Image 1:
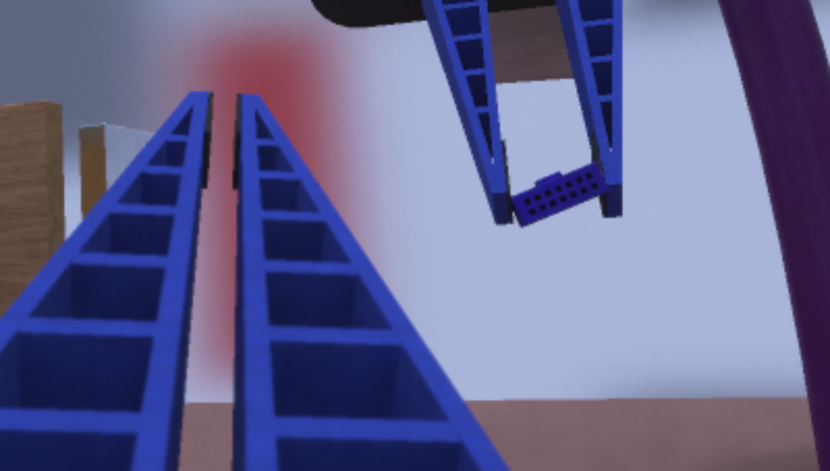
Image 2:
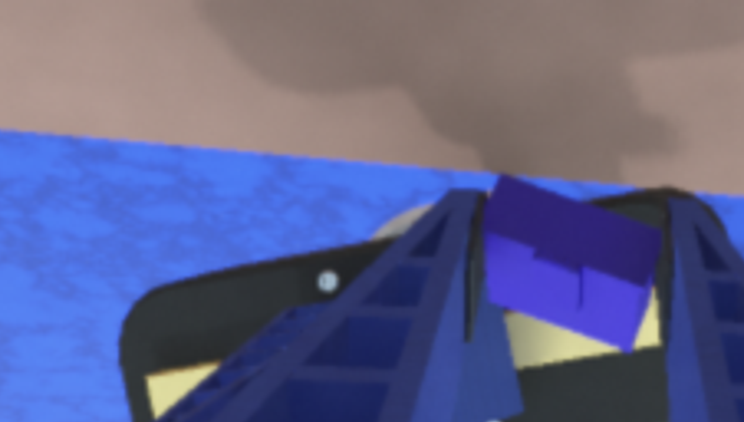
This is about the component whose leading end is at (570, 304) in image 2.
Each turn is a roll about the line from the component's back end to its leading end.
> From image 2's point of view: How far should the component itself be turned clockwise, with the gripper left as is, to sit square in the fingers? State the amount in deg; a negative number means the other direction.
-18.8

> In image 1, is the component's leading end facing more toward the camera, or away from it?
Toward
